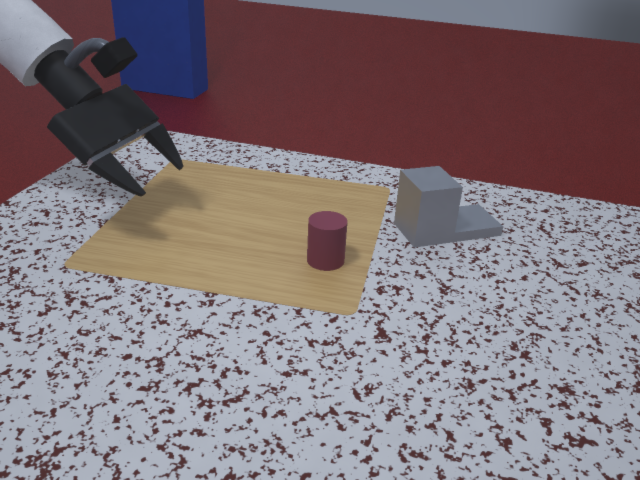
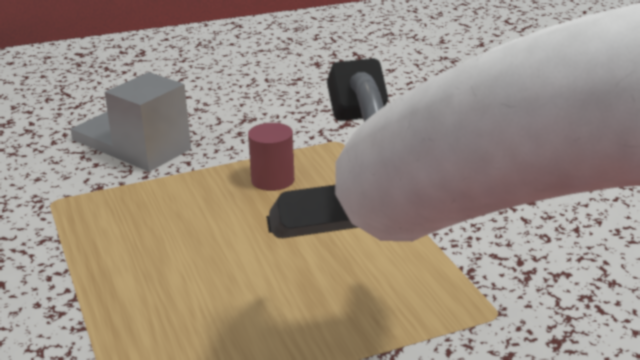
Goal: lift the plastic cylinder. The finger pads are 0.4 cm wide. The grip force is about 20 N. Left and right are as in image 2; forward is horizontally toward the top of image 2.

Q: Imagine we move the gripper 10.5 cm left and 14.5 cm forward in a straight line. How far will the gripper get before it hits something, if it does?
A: All the way
